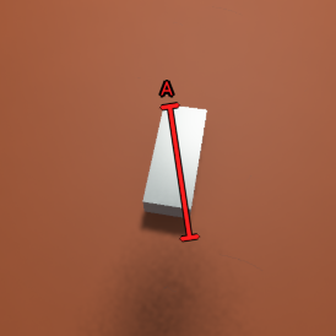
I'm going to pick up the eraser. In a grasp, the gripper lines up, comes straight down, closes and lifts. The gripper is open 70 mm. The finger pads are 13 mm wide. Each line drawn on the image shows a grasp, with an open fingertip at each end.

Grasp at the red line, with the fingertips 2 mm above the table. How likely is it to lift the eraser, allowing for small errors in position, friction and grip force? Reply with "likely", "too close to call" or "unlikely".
likely
